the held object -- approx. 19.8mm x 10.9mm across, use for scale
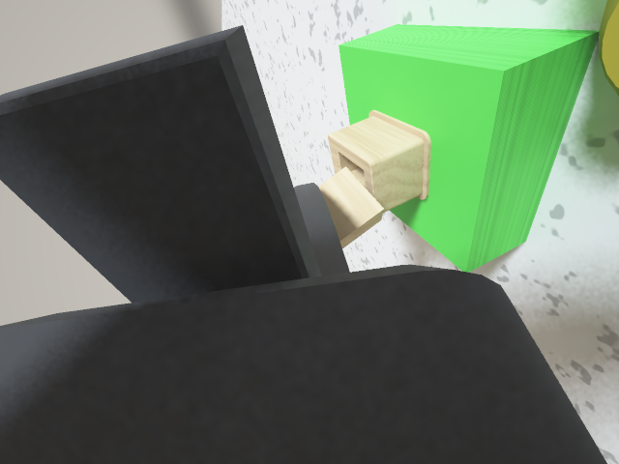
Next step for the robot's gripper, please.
Tilt the held object's back end 12° toward the top of the picture and 6° nearer to the camera, pivoting on its tip. Turn it 29° anticlockwise, as seen from its back end. Shift the held object 8.4 mm toward the top of the picture and 12.0 mm further from the camera. Then push it straight in.
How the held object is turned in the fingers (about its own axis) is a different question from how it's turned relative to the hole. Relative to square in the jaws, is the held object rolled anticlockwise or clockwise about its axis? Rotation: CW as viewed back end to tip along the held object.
clockwise
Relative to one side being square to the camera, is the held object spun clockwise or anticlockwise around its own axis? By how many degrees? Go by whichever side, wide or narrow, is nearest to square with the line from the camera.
19° anticlockwise
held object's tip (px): [364, 193]
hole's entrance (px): [350, 174]
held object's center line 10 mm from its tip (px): [341, 210]
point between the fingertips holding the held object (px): [315, 219]
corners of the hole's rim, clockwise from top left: [335, 151], [362, 171], [365, 198], [340, 176]
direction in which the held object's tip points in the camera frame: [0.81, -0.59, 0.04]
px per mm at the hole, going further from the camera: 0.9
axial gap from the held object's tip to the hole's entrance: 2.4 mm
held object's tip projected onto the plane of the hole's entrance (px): [370, 190]
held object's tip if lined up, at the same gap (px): [344, 176]
